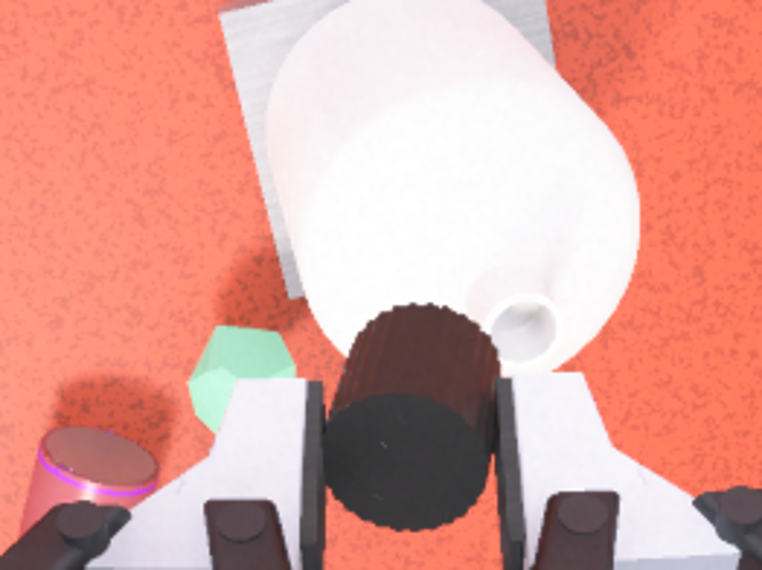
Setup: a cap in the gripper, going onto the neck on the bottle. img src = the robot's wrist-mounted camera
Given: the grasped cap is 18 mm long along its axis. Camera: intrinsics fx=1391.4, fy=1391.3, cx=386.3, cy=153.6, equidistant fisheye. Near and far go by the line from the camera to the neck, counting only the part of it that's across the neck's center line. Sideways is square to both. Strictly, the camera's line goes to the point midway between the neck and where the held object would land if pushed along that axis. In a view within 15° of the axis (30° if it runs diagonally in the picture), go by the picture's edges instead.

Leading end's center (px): (425, 370)
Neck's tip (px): (523, 332)
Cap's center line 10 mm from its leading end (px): (413, 419)
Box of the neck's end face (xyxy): [481, 294, 564, 369]
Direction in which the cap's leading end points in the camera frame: [0.14, -0.38, 0.91]
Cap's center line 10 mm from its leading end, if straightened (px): (444, 417)
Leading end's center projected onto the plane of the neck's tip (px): (365, 220)
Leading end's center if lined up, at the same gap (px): (610, 491)
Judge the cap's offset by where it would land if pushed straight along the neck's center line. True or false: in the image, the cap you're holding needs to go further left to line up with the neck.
False
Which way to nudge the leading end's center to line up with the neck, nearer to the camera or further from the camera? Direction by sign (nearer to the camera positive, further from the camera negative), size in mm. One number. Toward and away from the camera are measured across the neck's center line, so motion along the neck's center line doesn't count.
-27.6
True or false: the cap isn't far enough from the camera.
True
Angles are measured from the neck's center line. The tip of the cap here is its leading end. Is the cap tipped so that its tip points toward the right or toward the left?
Its tip points toward the right.
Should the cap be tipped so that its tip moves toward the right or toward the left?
Its tip should move toward the left.
